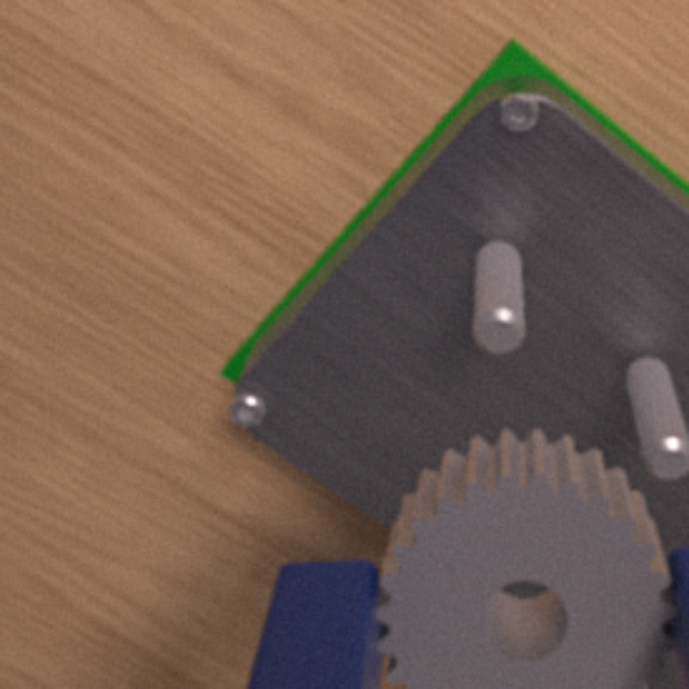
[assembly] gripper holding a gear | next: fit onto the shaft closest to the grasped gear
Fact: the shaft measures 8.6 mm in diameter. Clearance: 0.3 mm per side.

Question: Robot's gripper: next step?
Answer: Tilt the gear's back end 13° away from the camera, pivoting on its leading end. Move the gear 2.6 mm left and 2.9 mm toward the camera. Then guide it straight on.
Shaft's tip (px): (499, 335)
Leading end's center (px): (524, 561)
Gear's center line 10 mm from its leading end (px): (525, 613)
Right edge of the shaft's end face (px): (517, 335)
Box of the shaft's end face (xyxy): [481, 319, 517, 351]
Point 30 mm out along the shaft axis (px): (501, 457)
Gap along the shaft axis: 45.2 mm
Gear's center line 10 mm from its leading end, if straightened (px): (527, 631)
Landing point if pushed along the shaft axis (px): (515, 350)
